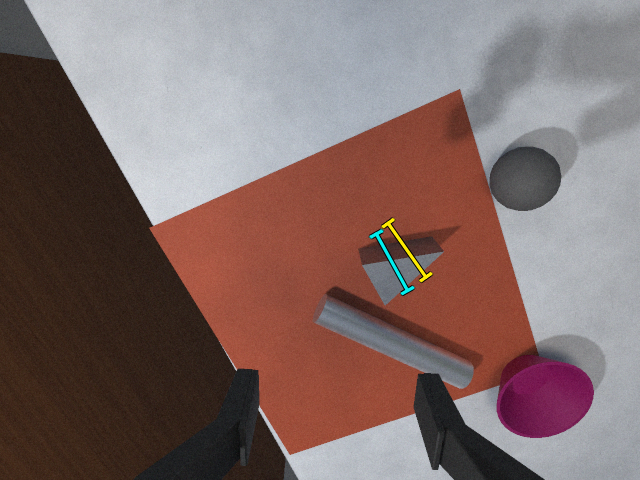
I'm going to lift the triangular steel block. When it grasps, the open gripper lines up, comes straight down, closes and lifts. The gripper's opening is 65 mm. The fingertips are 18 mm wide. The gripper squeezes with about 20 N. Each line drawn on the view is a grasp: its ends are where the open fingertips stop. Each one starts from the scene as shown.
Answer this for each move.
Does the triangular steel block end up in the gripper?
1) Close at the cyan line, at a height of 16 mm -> Yes
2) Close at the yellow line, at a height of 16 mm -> Yes
